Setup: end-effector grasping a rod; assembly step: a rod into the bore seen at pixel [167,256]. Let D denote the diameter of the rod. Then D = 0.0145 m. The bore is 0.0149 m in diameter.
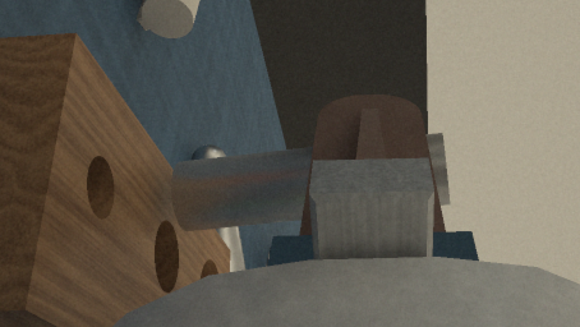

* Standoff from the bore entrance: 4 mm
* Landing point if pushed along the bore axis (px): [163, 197]
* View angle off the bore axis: 71 degrees

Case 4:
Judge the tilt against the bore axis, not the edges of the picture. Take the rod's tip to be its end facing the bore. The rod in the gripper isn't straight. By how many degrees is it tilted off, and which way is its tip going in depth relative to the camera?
3°, tip away from the camera

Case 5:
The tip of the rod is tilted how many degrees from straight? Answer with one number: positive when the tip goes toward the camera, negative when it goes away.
-3°
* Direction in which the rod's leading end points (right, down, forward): [-0.99, 0.10, 0.08]
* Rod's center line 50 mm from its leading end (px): [426, 170]
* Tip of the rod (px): [184, 196]

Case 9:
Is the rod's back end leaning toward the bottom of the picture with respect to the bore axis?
No

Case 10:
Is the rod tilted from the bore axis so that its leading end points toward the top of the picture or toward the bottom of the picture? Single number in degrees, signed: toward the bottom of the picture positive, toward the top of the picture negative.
2

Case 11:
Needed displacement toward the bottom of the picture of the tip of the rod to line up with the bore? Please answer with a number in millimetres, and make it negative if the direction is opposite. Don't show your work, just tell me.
12

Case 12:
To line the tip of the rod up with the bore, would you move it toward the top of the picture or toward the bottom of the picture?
Down
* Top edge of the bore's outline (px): [165, 220]
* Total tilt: 4 degrees
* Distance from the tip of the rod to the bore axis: 12 mm
